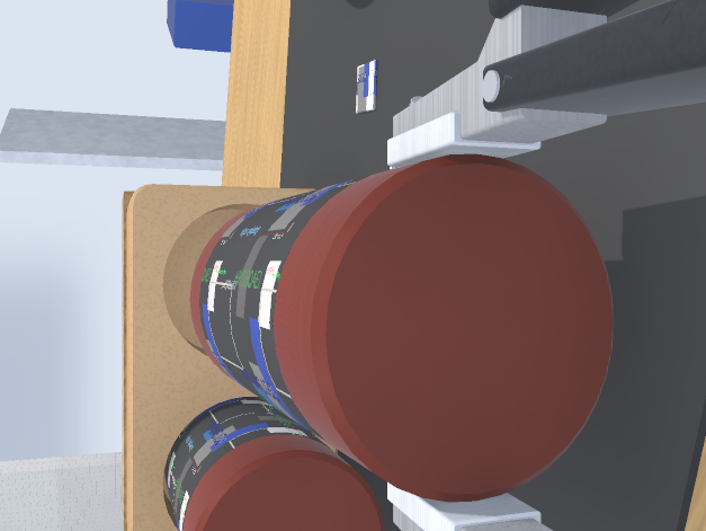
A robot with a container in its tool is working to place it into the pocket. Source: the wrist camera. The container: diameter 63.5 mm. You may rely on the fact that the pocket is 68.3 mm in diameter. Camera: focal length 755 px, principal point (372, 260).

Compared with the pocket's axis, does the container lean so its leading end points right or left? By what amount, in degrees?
Left, 4°
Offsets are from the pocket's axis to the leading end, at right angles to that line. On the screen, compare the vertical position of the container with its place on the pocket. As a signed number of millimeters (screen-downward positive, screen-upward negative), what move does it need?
-2 mm
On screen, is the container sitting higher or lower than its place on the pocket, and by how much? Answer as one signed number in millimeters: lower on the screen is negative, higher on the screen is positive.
-2 mm
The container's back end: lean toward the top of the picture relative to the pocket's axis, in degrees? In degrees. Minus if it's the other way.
0
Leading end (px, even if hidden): (285, 297)
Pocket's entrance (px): (245, 283)
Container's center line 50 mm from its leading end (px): (337, 305)
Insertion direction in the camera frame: [-0.33, 0.00, 0.94]
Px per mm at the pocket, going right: 2.3
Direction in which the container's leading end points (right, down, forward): [-0.39, 0.00, 0.92]
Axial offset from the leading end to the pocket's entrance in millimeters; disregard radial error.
Hard to tell from nearly end-on: probably 61 to 94 mm. A side view would help.
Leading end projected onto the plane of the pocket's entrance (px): (247, 289)
